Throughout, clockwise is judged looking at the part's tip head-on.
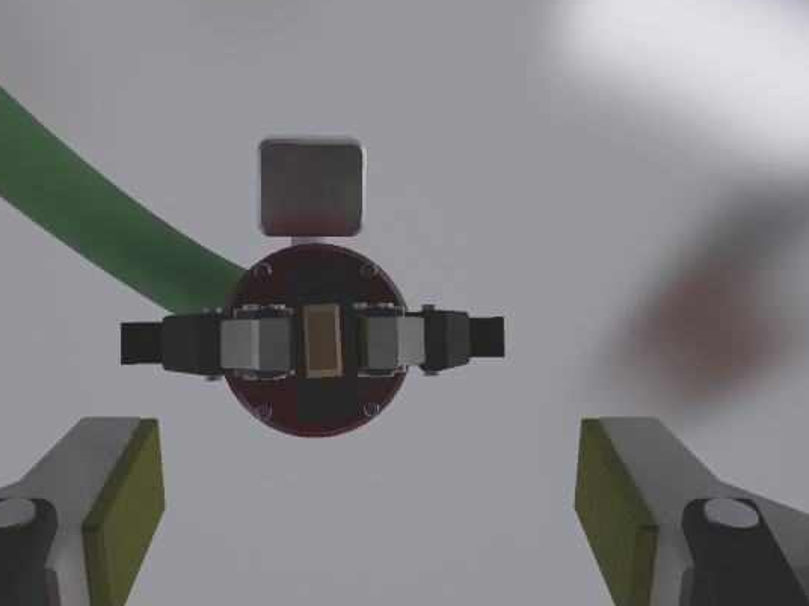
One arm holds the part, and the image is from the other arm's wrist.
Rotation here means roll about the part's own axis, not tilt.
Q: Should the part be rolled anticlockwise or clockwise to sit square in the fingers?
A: Clockwise
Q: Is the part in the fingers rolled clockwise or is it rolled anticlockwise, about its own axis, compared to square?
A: Anticlockwise
